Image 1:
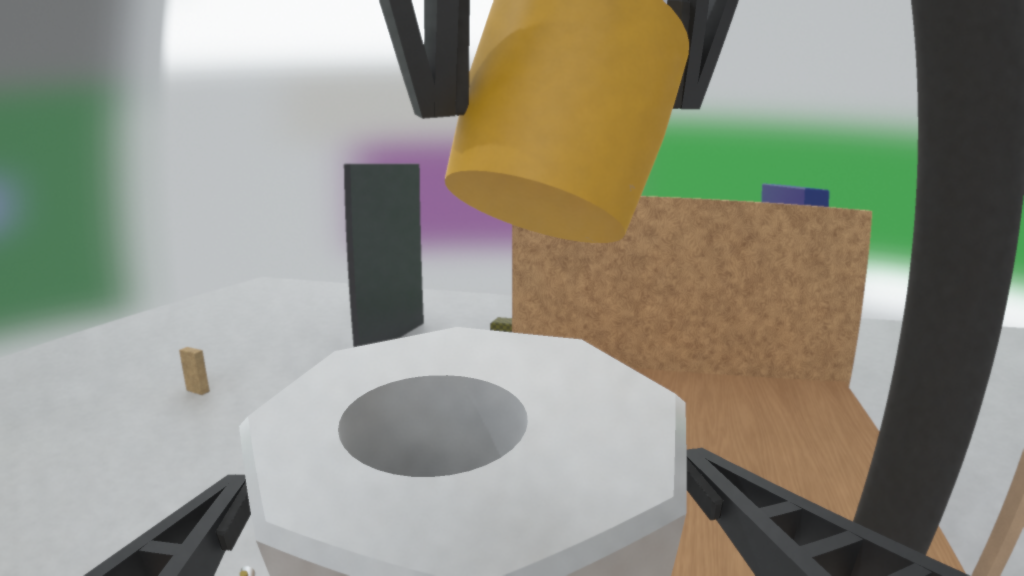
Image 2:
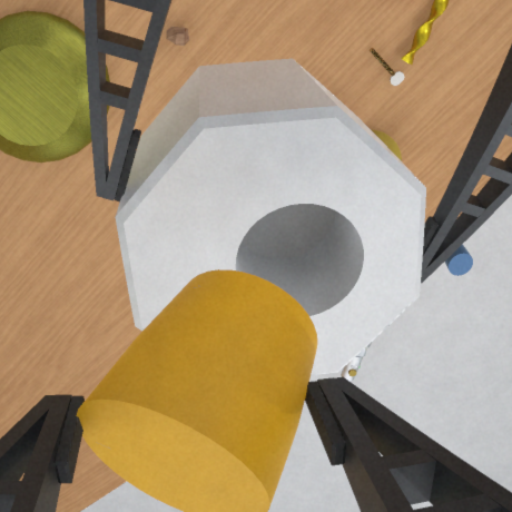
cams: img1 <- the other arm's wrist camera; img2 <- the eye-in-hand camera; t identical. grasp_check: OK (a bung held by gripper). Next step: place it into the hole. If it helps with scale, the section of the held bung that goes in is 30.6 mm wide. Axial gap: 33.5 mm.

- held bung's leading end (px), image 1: (533, 210)
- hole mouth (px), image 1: (432, 418)
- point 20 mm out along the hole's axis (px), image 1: (423, 303)
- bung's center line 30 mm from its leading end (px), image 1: (586, 39)
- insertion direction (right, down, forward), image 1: [0.00, 0.95, 0.31]
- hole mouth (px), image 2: (300, 263)
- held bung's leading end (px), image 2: (247, 325)
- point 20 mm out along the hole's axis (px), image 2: (315, 309)
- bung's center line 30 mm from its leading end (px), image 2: (173, 459)
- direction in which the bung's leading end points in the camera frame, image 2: [0.38, -0.54, 0.75]
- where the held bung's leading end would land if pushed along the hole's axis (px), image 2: (236, 243)
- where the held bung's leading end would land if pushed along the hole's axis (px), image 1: (532, 415)
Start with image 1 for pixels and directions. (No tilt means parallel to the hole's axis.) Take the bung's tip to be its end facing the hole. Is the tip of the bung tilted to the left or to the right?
The tip is tilted to the left.
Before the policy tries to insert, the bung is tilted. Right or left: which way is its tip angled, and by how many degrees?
Left, 19 degrees
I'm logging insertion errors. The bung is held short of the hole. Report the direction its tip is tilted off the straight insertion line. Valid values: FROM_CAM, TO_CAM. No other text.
TO_CAM
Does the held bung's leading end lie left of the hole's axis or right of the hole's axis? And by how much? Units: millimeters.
right, 16 mm
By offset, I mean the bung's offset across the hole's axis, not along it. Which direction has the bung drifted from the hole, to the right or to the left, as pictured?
It has drifted to the right.
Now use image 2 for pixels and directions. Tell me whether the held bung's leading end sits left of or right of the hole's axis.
left
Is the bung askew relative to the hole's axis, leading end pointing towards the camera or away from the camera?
towards
